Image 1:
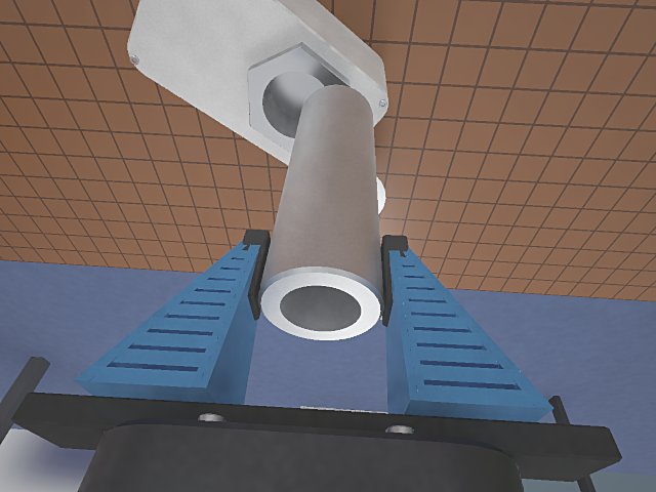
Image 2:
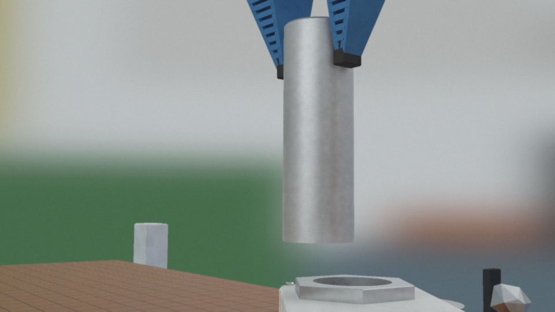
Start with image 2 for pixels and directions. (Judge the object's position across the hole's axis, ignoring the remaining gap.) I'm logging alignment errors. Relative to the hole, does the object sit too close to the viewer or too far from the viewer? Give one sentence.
It sits too far from the viewer.

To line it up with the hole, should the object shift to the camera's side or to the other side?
the camera's side

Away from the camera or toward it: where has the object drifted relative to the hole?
Away from it

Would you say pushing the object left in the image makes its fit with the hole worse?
Yes

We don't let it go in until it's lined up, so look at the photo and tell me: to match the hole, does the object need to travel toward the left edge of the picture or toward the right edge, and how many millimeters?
Toward the right edge, 16.0 mm

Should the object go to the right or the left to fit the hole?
It should go to the right.
